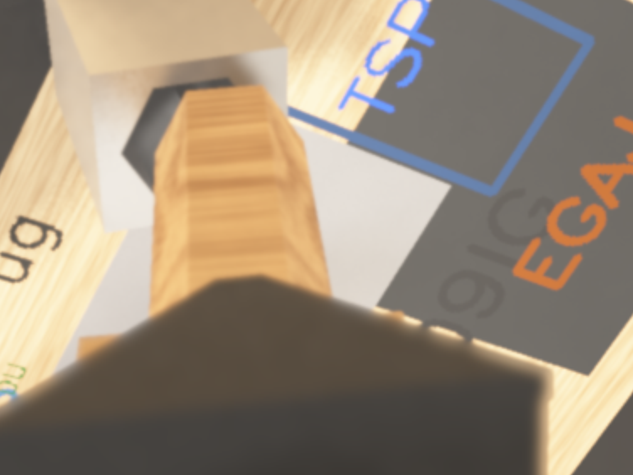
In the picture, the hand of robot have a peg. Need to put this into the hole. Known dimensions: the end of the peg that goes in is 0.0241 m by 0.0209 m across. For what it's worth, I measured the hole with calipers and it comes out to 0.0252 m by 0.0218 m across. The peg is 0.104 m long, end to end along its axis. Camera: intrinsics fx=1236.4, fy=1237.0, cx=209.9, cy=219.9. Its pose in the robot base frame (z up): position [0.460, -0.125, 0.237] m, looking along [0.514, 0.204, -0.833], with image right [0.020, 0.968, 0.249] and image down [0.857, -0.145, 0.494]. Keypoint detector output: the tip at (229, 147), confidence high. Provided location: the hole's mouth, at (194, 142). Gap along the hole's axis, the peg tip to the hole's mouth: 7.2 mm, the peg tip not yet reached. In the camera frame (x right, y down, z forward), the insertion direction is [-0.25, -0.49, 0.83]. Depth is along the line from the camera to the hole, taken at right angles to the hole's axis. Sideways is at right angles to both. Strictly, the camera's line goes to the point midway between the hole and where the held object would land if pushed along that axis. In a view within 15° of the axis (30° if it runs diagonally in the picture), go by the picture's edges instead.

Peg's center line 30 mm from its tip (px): (236, 243)
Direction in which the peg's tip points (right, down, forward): [-0.02, -0.51, 0.86]
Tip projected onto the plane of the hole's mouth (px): (218, 127)
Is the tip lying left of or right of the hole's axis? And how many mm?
Right, 5 mm
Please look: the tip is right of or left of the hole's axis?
Right
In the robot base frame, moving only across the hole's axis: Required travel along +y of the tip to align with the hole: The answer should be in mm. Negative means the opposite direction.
-4
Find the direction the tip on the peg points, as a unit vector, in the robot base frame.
[0.01, 0.23, -0.97]
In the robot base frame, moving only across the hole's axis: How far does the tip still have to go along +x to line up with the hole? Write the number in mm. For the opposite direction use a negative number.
2
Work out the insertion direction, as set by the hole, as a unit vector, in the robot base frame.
[0.00, 0.00, -1.00]
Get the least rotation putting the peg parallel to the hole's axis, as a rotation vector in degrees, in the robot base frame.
[-13, 0, 0]
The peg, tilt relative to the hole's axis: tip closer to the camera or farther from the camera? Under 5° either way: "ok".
Farther
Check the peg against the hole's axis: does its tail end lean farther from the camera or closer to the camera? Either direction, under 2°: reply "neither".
Closer
